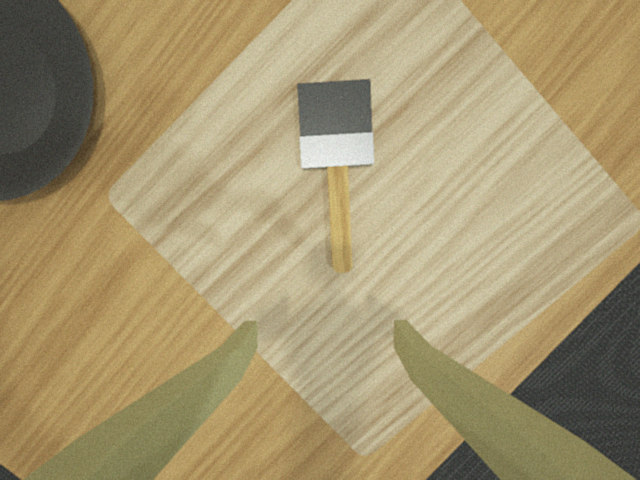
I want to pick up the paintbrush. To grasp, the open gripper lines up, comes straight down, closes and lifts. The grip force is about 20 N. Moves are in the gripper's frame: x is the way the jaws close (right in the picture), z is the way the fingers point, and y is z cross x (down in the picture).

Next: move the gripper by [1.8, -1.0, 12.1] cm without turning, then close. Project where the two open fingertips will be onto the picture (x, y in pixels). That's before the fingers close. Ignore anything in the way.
[308, 267] and [379, 267]

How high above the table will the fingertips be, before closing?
0.6 cm

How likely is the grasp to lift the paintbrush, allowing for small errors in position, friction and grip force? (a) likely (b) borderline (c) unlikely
a
